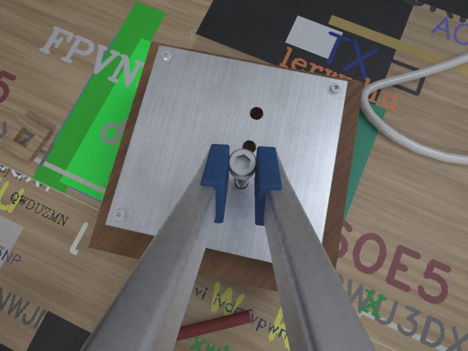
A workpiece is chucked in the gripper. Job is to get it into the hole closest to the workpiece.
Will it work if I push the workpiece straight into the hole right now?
Yes. It's lined up and straight, so guide it straight in.
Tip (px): [241, 181]
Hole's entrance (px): [241, 182]
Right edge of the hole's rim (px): [248, 182]
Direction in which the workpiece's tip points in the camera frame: [0.01, 0.19, 0.98]

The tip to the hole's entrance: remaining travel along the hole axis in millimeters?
Hard to tell from nearly end-on: probably 0 to 11 mm. A side view would settle it.
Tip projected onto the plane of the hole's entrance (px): [241, 182]
